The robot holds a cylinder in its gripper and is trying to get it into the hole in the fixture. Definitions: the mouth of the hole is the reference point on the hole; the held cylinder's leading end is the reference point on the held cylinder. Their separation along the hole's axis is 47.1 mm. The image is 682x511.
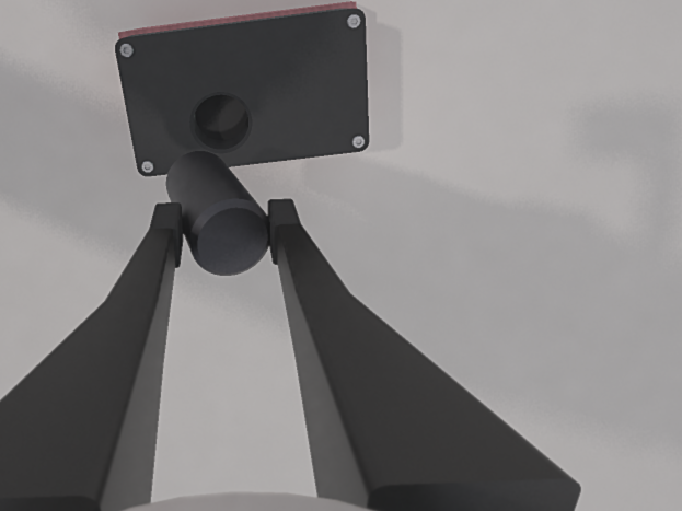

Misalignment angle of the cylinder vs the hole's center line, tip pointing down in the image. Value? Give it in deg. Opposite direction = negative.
-1

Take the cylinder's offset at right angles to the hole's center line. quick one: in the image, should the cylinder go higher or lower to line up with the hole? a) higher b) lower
a

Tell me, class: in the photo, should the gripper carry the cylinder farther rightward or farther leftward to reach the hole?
It should carry it farther rightward.

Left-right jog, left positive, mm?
-9 mm

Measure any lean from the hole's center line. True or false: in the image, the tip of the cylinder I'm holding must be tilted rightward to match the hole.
True

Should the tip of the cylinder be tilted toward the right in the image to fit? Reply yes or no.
yes
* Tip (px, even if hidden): (197, 180)
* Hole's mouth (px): (220, 123)
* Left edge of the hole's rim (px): (193, 123)
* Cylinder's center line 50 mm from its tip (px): (228, 233)
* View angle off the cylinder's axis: 22°
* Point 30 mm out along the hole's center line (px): (220, 138)
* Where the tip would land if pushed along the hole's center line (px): (202, 149)
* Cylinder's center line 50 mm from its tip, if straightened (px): (189, 233)
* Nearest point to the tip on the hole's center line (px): (220, 149)
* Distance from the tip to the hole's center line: 16 mm
